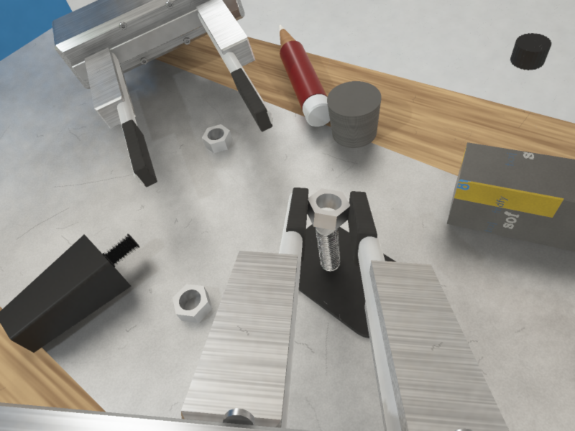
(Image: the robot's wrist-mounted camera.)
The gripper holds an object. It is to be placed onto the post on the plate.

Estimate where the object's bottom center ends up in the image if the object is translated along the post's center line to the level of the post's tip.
(327, 221)
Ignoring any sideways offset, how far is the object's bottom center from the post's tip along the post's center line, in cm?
0.4 cm
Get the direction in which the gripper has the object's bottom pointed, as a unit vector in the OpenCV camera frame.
[-0.02, 0.72, 0.70]
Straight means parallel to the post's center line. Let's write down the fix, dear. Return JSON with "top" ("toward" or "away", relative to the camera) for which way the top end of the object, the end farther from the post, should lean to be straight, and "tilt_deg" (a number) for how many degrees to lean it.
{"top": "toward", "tilt_deg": 10}
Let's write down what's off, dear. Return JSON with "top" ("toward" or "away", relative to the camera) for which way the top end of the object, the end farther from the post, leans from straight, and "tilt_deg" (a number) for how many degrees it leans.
{"top": "away", "tilt_deg": 10}
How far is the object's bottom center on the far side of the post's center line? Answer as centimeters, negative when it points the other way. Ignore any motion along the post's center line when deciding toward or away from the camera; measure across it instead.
0.2
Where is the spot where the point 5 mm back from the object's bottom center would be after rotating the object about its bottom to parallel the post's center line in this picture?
(326, 209)
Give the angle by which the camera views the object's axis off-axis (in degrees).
46
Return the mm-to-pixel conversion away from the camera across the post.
1.9
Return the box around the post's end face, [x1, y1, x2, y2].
[315, 216, 337, 234]
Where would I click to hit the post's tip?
(326, 225)
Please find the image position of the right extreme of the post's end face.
(337, 224)
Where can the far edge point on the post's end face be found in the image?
(325, 216)
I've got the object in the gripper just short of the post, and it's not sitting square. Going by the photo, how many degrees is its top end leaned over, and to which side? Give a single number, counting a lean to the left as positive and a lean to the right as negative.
-9°
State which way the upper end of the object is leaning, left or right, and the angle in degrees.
Right, 9 degrees
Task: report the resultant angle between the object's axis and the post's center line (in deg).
13
